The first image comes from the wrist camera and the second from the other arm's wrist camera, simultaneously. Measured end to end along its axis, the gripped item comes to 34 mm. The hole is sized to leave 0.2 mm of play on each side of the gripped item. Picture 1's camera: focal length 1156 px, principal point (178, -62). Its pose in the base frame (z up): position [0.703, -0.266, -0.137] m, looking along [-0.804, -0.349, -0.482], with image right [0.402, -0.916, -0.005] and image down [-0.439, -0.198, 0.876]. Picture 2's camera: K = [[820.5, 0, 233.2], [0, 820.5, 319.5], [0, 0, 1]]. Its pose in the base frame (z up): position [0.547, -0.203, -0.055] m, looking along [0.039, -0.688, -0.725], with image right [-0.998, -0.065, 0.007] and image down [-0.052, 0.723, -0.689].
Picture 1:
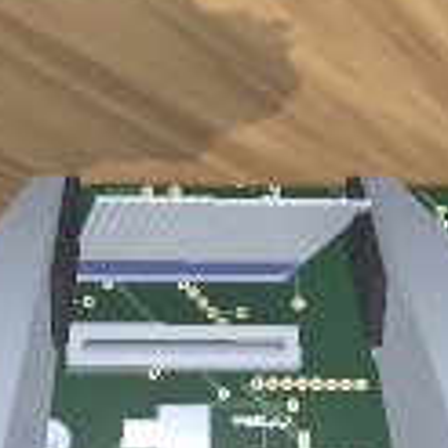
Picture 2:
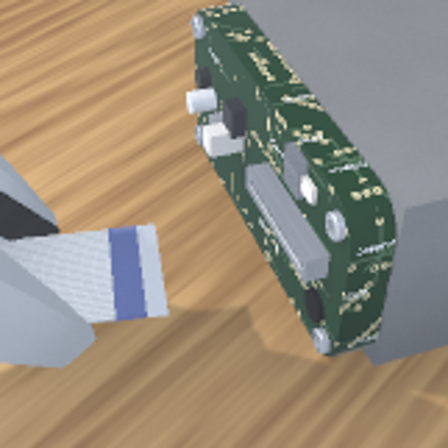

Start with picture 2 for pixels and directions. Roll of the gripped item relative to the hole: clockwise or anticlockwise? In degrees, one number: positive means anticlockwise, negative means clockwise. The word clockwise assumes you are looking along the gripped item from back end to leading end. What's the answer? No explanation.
+3
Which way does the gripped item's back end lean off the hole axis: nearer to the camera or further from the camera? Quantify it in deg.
further, 8°
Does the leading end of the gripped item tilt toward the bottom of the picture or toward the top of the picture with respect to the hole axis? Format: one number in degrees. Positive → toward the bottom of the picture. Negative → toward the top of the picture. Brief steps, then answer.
Leading end at (161, 266)
20 mm back along its center line: (61, 277)
If it were straight, that would be at (63, 289)
The difference has a component of 12.0 px toward the top of the picture
At about 5.05 px/mm, that's 12.0 / 5.05 = 2.4 mm
Its back end leans asin(2.4 / 20) = 7° that way, so its leading end points toward the bottom of the picture
Answer: +7
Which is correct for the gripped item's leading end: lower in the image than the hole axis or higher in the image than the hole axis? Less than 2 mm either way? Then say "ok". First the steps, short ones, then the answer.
Leading end at (161, 266), hole at (273, 221)
Gap along the axis ≈ 25.0 mm
Pushed straight in, it lands at (275, 239)
Its miss has a component of 18.0 px toward the bottom of the picture
Scale that way ≈ 4.8 px/mm
Offset = 18.0 / 4.8 = 3.8 mm
Answer: lower
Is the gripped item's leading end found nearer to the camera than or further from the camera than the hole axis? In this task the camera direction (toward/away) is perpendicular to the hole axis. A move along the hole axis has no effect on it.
further
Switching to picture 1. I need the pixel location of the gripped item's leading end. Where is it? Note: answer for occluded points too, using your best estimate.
(173, 278)
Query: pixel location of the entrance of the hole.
(183, 345)
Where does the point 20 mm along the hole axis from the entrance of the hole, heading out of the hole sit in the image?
(184, 318)
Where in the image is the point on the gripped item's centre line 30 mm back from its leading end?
(228, 211)
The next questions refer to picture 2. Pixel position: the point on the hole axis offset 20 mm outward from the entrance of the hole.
(182, 242)
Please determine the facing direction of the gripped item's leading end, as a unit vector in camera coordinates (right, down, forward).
[0.99, -0.12, 0.11]
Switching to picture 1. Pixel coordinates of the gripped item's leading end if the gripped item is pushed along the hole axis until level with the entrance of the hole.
(174, 316)
